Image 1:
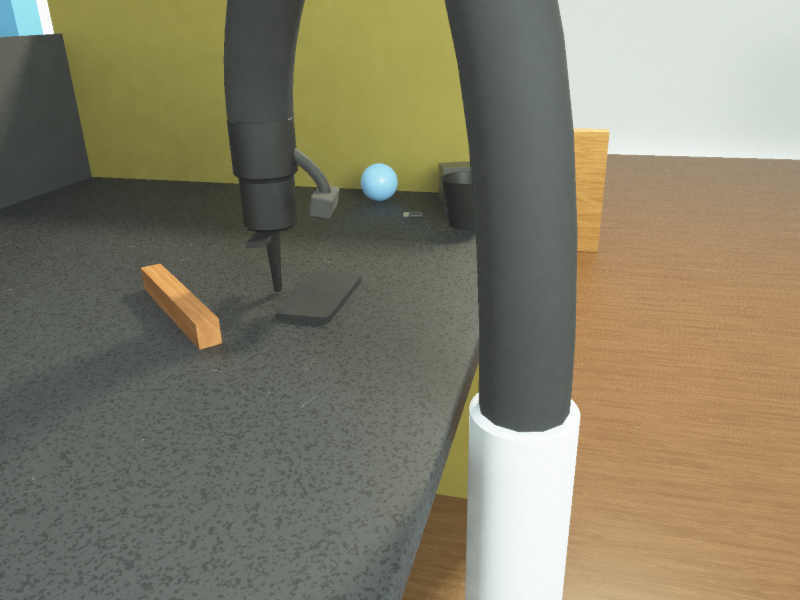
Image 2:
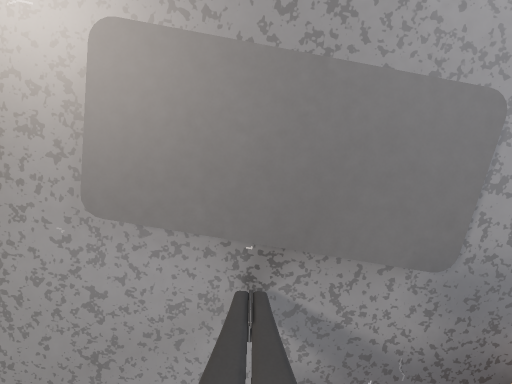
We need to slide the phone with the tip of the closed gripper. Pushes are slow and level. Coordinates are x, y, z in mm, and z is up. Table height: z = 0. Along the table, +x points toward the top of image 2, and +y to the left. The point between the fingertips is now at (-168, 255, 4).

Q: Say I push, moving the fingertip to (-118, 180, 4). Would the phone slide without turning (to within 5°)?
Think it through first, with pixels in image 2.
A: The push goes from (250, 298) to (458, 170).
In image 2, it goes mostly right.
The center of mass is at (286, 155).
The push's line passes below the center of mass.
Pushing right, below the center of mass, turns it counterclockwise.
Answer: No
